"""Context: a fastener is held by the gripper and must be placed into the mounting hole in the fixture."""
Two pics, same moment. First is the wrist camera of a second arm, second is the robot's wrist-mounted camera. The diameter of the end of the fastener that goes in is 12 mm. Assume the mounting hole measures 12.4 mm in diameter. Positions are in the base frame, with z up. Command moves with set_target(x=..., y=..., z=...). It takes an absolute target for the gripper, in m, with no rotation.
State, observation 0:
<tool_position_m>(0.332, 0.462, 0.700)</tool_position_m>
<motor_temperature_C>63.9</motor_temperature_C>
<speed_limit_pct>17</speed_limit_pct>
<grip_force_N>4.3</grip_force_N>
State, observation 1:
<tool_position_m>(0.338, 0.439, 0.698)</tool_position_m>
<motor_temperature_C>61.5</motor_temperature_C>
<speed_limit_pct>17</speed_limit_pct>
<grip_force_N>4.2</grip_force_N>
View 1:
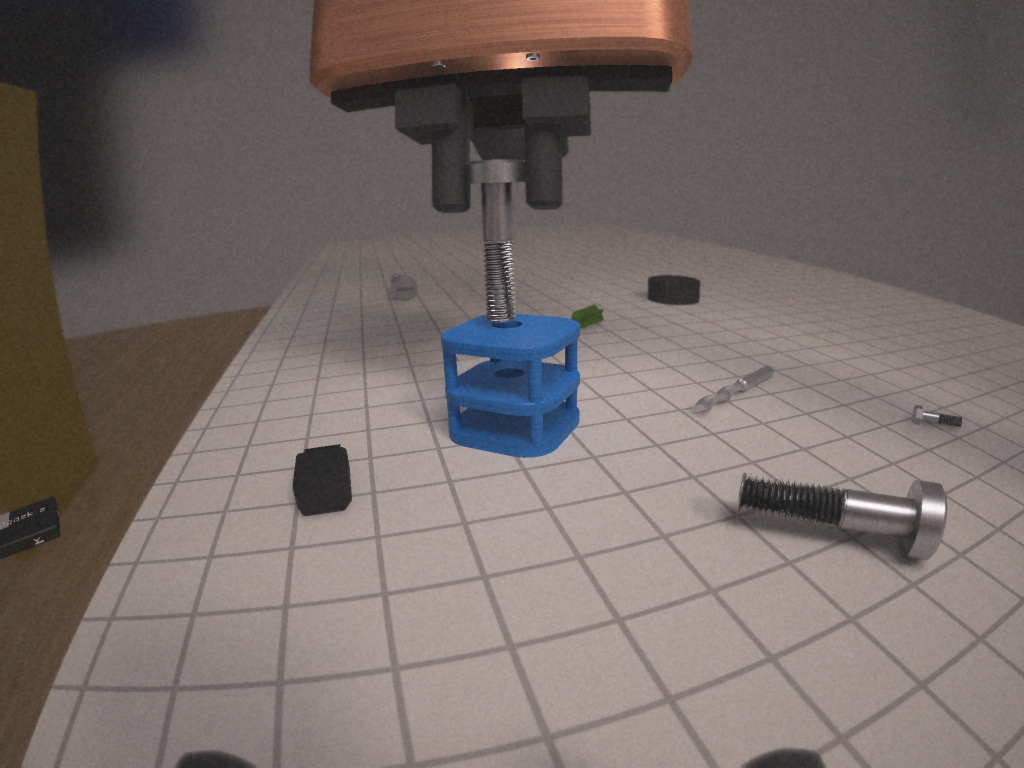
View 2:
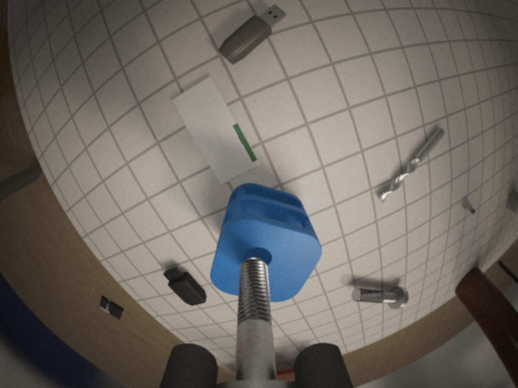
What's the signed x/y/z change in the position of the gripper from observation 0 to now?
(0.006, -0.023, -0.002)
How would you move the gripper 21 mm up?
set_target(x=0.338, y=0.439, z=0.719)
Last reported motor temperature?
61.5 C
